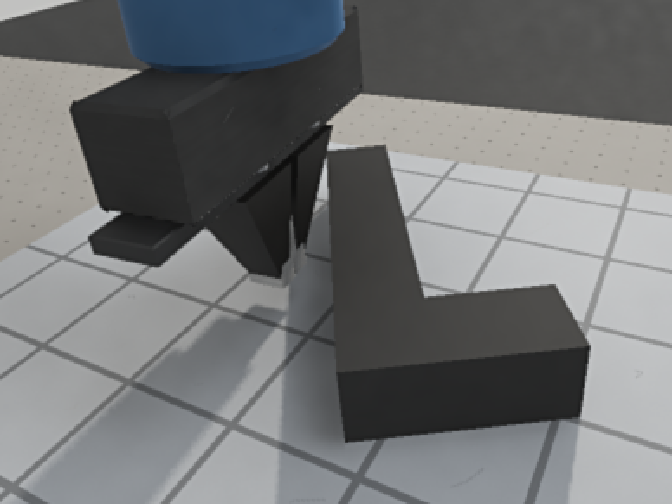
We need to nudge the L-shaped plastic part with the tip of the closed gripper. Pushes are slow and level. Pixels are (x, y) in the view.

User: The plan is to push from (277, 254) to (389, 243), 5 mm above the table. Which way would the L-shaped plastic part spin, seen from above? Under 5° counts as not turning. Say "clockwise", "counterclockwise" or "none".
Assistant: clockwise

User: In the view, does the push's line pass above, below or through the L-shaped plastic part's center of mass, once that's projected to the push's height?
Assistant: Above it

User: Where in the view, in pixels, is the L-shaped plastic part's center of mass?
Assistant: (394, 275)

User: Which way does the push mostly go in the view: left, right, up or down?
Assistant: right
